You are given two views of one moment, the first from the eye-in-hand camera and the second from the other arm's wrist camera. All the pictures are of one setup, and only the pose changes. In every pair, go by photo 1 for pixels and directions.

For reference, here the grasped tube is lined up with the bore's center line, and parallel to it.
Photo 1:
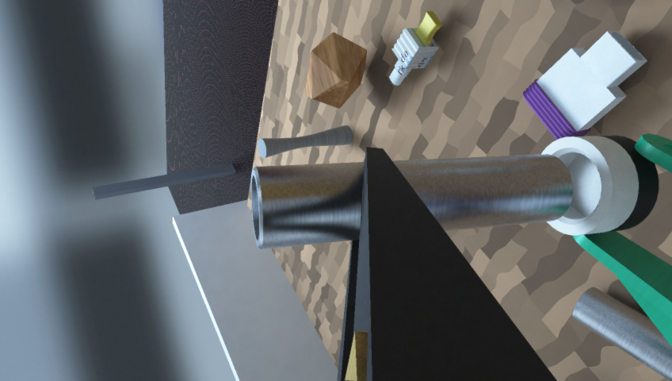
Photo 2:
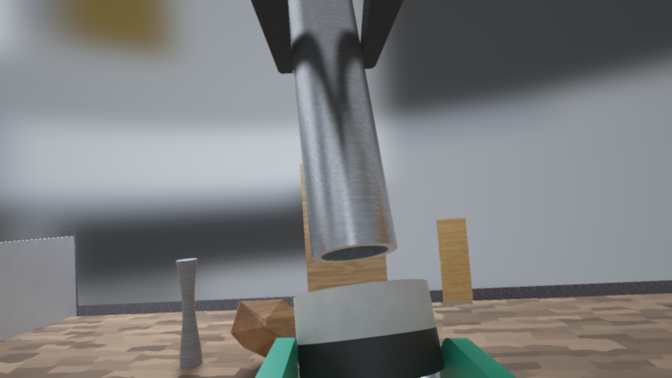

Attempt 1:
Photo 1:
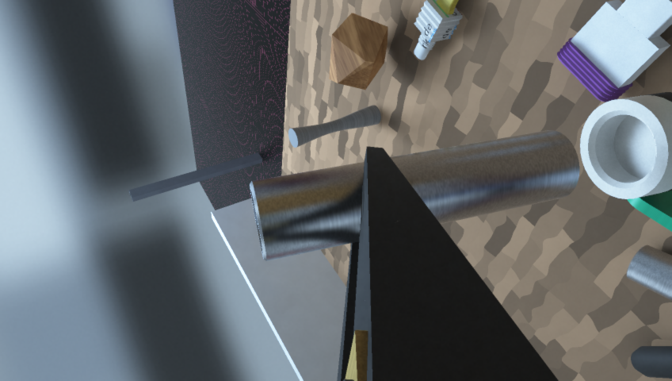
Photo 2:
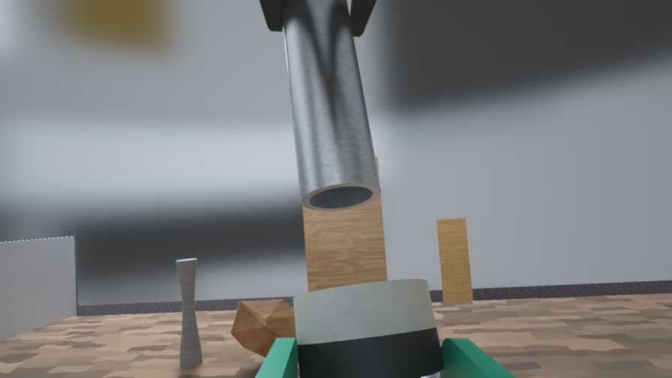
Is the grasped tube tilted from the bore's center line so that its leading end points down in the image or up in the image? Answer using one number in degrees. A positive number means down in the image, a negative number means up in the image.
0
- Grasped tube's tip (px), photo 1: (552, 164)
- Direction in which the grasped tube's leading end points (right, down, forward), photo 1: [0.96, -0.18, 0.22]

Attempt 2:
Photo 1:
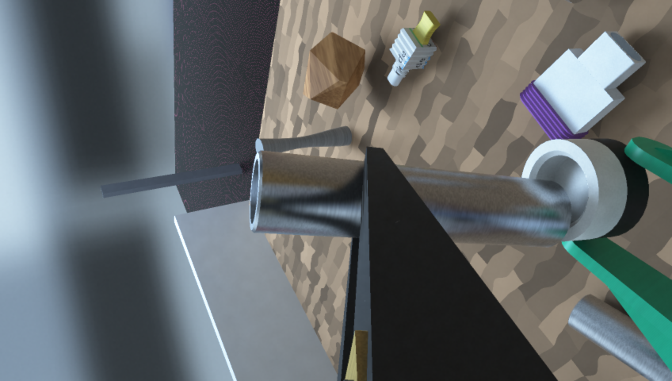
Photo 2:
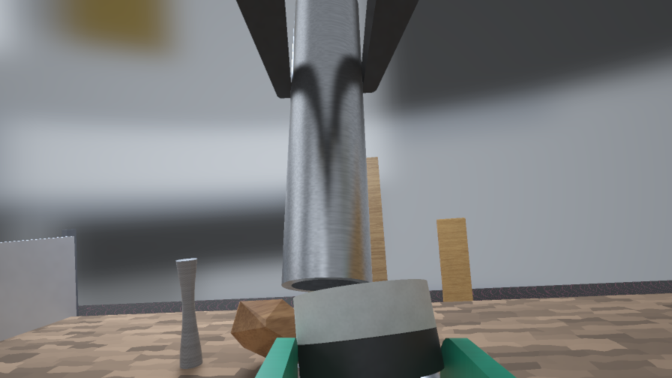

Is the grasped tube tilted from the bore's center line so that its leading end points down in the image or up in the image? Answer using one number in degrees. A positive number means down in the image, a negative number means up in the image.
7
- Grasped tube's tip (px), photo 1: (544, 213)
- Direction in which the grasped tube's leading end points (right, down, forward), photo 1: [0.96, 0.08, 0.28]

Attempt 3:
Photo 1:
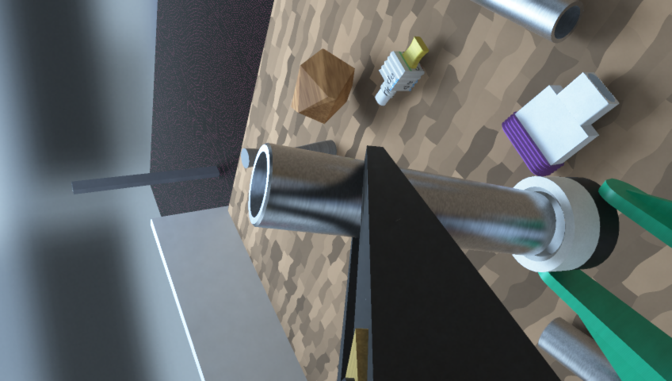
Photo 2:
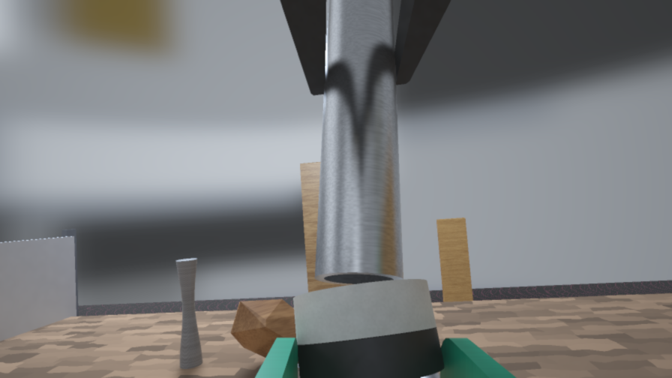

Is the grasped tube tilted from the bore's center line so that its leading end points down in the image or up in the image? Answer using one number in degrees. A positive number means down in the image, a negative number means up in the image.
7
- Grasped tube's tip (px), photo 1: (528, 223)
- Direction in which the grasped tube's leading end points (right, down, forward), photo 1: [0.91, 0.14, 0.38]
